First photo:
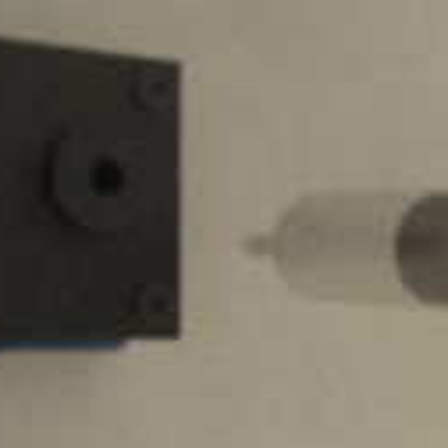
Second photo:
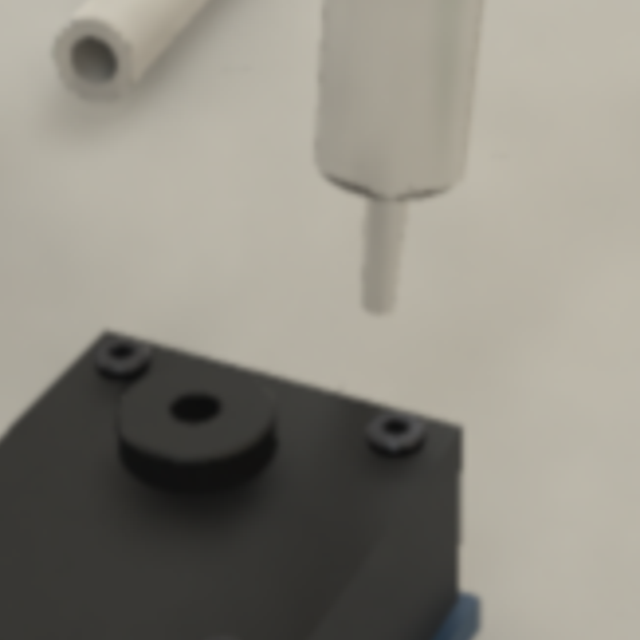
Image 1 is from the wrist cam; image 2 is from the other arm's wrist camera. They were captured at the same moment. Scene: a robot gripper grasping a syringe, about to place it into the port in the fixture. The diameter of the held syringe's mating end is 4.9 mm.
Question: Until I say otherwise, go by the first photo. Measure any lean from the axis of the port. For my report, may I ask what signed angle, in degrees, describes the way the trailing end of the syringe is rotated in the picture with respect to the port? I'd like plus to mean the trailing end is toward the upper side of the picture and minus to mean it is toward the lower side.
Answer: -4°

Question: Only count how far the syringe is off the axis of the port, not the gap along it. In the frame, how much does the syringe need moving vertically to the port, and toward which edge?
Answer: 14.5 mm, toward the top edge

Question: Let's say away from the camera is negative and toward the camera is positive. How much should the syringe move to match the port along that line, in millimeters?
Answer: +22.9 mm
